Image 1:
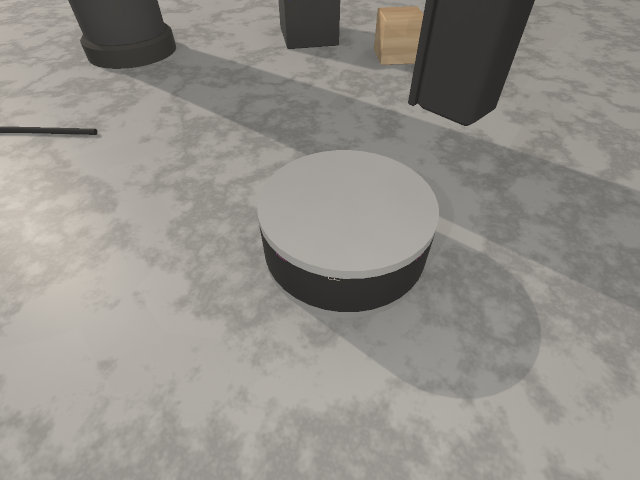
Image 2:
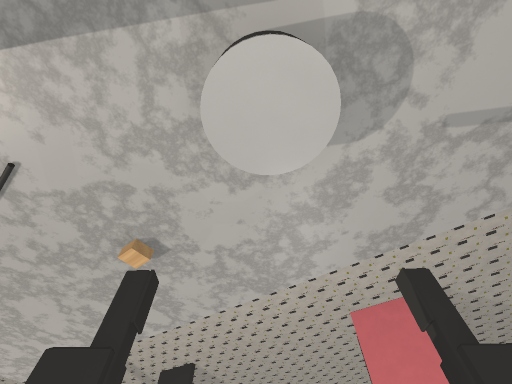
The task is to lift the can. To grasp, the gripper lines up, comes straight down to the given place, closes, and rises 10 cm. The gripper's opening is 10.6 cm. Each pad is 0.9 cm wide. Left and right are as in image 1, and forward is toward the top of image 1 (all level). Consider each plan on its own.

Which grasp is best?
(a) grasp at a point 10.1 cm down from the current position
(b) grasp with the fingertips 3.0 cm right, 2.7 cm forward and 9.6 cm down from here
(b)

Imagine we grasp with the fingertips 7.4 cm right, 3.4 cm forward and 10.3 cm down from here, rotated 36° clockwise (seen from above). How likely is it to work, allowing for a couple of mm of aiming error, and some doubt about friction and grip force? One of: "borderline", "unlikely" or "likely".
unlikely

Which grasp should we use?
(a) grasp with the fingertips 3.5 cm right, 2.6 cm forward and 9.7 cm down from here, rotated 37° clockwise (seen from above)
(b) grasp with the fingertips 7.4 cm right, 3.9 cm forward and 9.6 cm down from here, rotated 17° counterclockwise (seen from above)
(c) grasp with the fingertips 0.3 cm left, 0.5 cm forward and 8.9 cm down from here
(a)

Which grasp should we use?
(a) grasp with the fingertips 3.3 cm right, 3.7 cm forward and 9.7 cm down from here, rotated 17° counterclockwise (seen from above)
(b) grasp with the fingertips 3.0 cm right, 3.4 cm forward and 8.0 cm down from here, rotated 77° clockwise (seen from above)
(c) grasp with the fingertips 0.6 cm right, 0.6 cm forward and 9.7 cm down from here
(a)

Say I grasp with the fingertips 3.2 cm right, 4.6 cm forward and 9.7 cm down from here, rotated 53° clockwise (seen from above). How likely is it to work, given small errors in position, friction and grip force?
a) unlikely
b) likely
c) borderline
a

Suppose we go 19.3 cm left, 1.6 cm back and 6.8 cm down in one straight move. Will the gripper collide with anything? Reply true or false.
false
